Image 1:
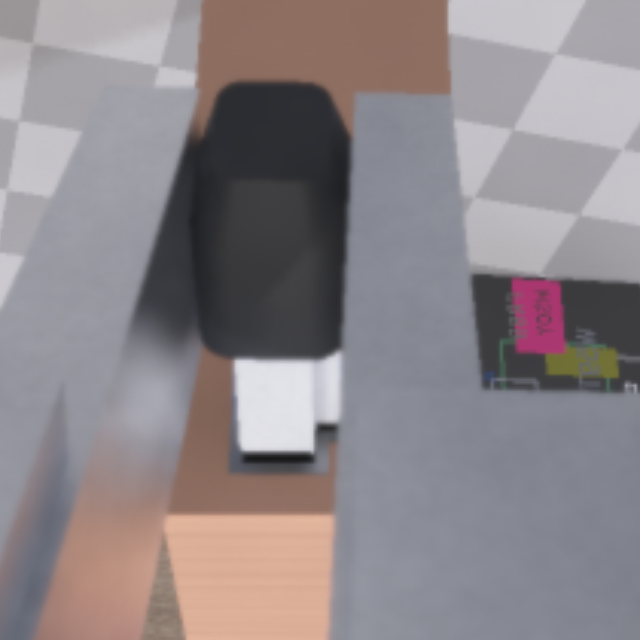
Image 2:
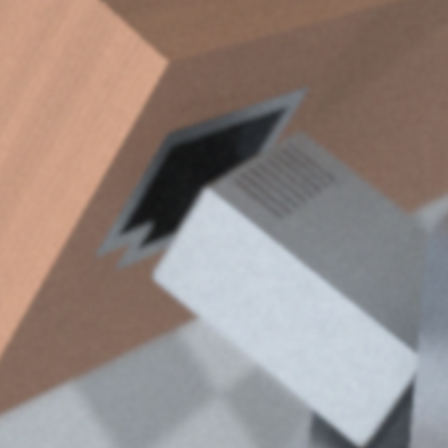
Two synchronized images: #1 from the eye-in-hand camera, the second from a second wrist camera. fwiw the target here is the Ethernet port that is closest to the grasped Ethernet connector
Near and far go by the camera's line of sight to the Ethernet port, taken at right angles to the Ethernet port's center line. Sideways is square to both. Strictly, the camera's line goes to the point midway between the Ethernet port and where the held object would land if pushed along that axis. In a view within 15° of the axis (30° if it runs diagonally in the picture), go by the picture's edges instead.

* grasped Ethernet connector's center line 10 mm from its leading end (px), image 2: (364, 308)
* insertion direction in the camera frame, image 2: [-0.73, -0.62, 0.28]
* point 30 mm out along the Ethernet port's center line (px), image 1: (270, 222)
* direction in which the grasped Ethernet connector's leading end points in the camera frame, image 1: [-0.04, 0.69, 0.72]

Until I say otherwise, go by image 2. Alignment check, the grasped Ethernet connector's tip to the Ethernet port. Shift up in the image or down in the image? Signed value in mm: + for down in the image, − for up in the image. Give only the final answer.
-0.5

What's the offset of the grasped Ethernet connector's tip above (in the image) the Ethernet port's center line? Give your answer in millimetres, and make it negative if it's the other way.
-0.5

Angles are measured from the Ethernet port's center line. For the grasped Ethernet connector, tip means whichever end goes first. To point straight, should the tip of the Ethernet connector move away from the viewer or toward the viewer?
away
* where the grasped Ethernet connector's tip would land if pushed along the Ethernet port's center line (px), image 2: (197, 172)
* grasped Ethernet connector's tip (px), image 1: (280, 401)
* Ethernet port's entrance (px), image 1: (280, 406)
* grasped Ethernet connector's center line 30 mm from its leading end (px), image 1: (273, 172)
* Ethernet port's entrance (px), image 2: (206, 168)

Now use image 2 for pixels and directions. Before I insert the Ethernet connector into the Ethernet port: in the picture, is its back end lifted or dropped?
Lifted

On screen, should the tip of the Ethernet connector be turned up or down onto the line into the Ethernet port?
up
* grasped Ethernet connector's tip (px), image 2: (227, 199)
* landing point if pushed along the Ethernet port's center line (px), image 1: (281, 413)
